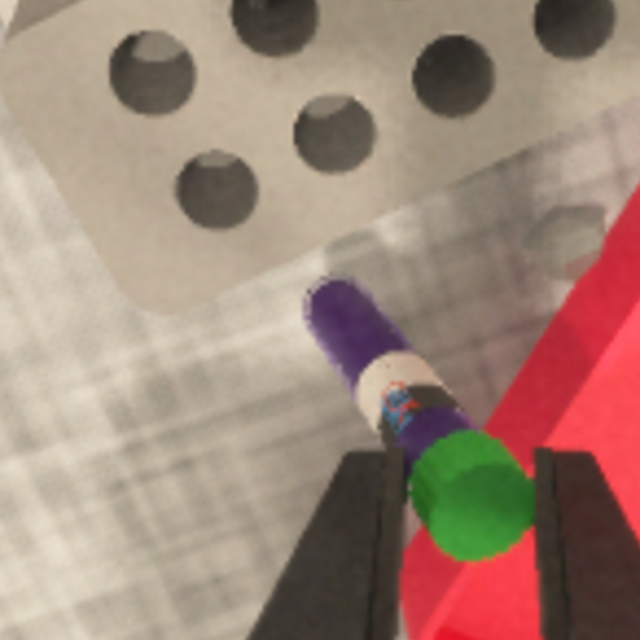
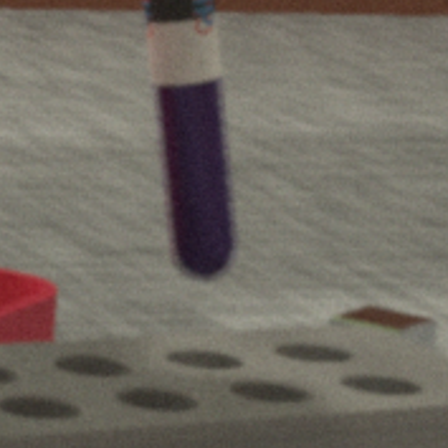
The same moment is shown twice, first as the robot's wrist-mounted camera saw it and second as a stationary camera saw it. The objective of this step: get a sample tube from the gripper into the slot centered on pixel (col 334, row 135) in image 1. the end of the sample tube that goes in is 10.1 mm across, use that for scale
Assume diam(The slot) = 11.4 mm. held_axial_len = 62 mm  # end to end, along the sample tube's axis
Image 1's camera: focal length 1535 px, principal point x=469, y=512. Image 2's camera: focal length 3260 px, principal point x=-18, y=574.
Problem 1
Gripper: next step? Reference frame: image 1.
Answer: Tilt the sample tube's rear end 11° left and 2° towards the camera, pivoting on its tip. Shift the sample tube 6.4 mm right and 20.1 mm towards the camera. Then slide it straight in.
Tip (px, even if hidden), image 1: x=328, y=296
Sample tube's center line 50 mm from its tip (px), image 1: x=448, y=462
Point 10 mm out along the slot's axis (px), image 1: x=341, y=158
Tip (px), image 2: x=207, y=280
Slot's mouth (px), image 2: x=205, y=358
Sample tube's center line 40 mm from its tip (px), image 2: x=180, y=11
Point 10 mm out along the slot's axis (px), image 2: x=211, y=290
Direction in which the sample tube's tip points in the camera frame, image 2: [0.12, 0.94, 0.31]
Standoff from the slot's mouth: 6.6 mm
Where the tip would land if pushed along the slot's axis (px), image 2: x=203, y=324
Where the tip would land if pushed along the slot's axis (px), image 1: x=324, y=278
